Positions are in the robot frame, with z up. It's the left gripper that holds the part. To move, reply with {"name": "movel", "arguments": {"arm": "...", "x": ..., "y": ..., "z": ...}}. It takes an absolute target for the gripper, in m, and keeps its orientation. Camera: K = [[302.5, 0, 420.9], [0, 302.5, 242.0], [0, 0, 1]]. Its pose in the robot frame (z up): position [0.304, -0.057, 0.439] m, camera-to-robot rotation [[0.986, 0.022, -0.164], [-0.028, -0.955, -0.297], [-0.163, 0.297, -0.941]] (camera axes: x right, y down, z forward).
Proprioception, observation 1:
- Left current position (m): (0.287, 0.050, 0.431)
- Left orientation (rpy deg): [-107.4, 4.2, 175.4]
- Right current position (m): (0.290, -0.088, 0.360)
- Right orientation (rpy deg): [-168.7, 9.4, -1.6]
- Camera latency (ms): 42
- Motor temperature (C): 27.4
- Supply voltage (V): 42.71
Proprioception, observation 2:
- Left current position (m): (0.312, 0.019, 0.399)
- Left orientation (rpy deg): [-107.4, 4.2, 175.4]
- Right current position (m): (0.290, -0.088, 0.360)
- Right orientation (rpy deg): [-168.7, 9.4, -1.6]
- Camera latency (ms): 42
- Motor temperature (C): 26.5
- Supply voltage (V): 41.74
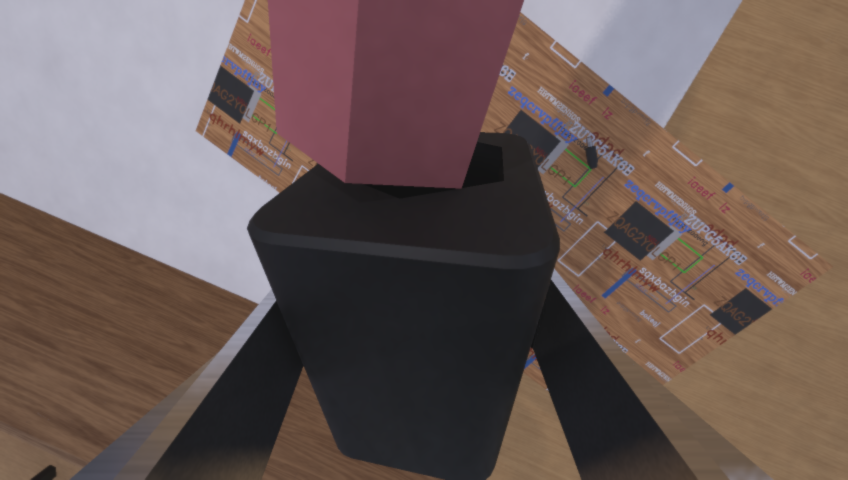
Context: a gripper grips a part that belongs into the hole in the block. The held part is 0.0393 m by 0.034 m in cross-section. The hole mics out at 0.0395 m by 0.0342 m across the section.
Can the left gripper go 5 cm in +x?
{"name": "movel", "arguments": {"arm": "left", "x": 0.362, "y": 0.019, "z": 0.399}}
